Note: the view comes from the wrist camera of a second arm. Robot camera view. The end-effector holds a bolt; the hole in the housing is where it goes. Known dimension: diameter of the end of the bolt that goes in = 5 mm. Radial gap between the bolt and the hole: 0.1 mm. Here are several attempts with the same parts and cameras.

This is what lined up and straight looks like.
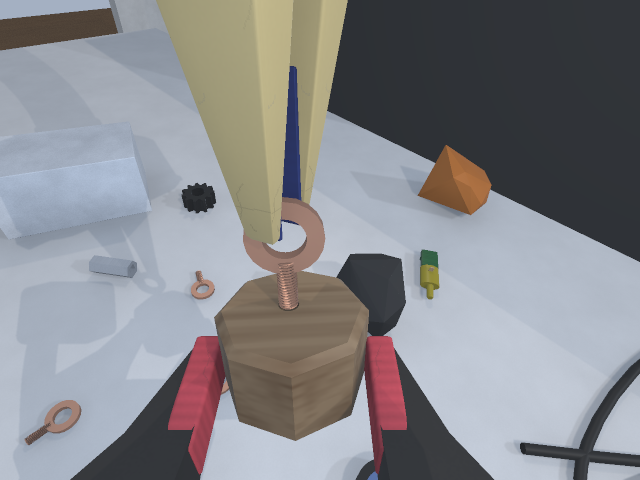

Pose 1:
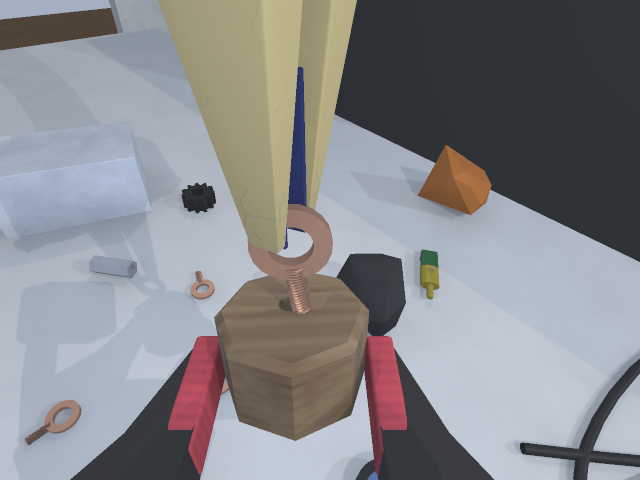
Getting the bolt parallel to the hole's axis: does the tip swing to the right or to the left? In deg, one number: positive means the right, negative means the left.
-5
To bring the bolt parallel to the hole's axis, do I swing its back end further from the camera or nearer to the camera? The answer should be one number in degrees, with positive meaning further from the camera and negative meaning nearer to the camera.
4
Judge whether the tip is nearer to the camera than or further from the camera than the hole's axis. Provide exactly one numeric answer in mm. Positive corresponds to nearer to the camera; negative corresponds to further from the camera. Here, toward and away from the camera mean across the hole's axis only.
2
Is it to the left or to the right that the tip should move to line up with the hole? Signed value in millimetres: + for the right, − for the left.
-3
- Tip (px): [301, 307]
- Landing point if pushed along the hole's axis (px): [301, 308]
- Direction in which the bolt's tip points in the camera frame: [0.09, 0.83, 0.54]

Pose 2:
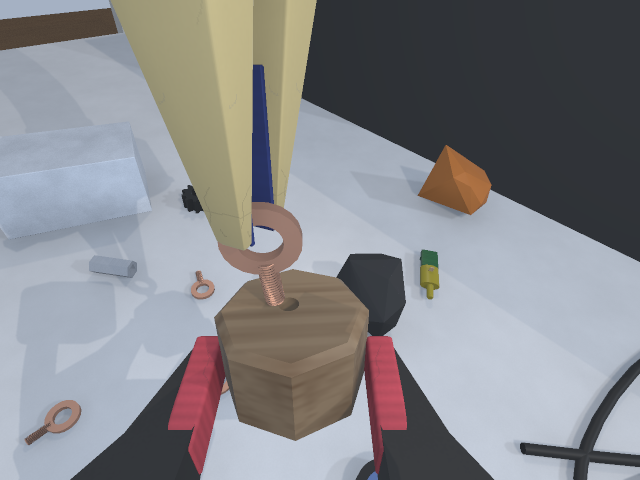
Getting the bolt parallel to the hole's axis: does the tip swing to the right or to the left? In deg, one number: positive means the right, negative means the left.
-6
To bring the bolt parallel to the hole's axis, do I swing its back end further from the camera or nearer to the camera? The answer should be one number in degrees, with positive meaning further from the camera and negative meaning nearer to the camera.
9
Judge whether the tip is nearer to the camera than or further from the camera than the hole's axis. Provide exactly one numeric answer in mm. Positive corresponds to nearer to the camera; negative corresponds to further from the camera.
-1
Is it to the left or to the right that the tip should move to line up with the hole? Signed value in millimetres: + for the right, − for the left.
3
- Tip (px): [275, 299]
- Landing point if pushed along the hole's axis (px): [275, 302]
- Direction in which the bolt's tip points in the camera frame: [0.09, 0.79, 0.61]
